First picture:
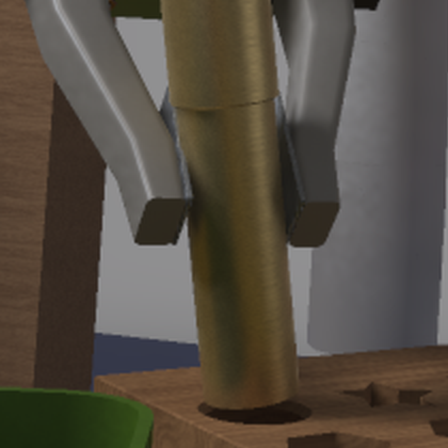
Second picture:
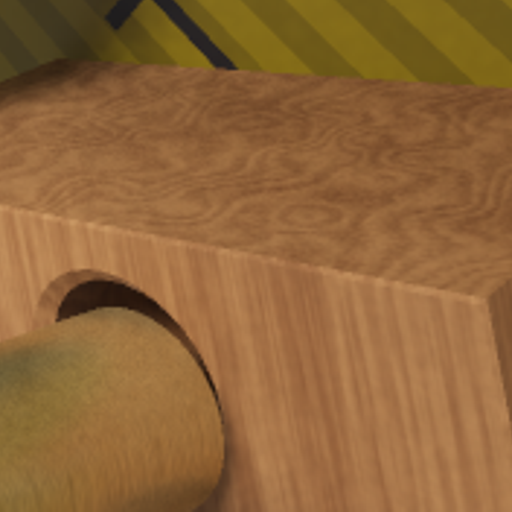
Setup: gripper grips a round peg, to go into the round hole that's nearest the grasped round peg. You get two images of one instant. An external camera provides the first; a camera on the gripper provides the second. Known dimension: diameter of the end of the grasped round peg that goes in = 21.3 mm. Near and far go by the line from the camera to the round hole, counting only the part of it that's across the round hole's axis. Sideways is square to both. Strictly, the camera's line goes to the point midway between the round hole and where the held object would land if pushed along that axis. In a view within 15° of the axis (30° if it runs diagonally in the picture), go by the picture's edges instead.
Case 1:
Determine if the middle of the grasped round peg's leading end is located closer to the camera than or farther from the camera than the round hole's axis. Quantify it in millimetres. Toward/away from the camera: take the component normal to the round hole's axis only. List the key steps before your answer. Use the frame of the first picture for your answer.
The first picture: tip at (251, 392), round hole at (255, 410)
The second picture: tip at (135, 408), round hole at (121, 380)
Let g be the gap along the axis, d the offset away from the first picture's camera, and s the offset to the right in the first picture
s ≈ -1.0 mm
In the first picture it looks 3.7 mm out along the axis: 0.97 g + 0.24 d = 3.7
In the second picture it looks 3.0 mm across the axis (down is positive): 0.94 d + 0.35 s = 3.0
Solving: g = 2.9 mm, d = 3.6 mm
Answer: 3.6 mm farther
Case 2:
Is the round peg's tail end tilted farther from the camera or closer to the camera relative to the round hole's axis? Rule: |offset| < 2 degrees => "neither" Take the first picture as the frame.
Closer
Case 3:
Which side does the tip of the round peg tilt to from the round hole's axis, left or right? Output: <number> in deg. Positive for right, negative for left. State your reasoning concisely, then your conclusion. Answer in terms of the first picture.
Tip at (251, 392)
50 mm back along its center line: (231, 171)
If it were straight, that would be at (267, 168)
The difference has a component of 35.5 px left
At about 4.57 px/mm, that's 35.5 / 4.57 = 7.8 mm
Its tail end leans asin(7.8 / 50) = 9° that way, so its tip points right
Answer: 9
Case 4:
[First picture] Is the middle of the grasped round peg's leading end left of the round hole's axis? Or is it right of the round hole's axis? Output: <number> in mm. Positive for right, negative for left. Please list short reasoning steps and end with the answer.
Tip at (251, 392), round hole at (255, 410)
Gap along the axis ≈ 2.9 mm
Pushed straight in, it lands at (250, 405)
Its miss has a component of 4.6 px left
Scale that way ≈ 4.55 px/mm
Offset = 4.6 / 4.55 = 1.0 mm
Answer: -1.0
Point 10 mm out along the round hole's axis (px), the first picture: (258, 364)
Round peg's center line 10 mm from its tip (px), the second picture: (78, 433)
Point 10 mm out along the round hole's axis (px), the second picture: (66, 417)
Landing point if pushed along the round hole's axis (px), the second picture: (150, 397)
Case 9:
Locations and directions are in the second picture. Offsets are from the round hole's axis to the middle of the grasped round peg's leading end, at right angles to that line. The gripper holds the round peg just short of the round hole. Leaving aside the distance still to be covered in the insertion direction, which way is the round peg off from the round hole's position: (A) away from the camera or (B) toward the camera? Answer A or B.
B
